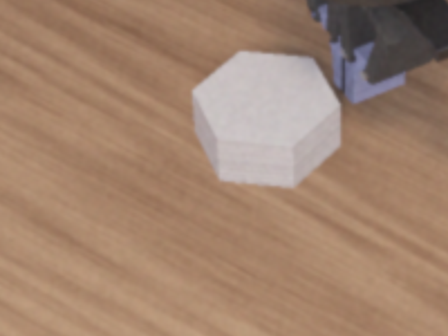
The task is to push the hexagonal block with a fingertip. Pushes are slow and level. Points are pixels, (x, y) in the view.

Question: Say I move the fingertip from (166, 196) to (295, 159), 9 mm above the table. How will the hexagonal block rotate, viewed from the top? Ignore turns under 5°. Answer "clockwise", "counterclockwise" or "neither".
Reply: counterclockwise
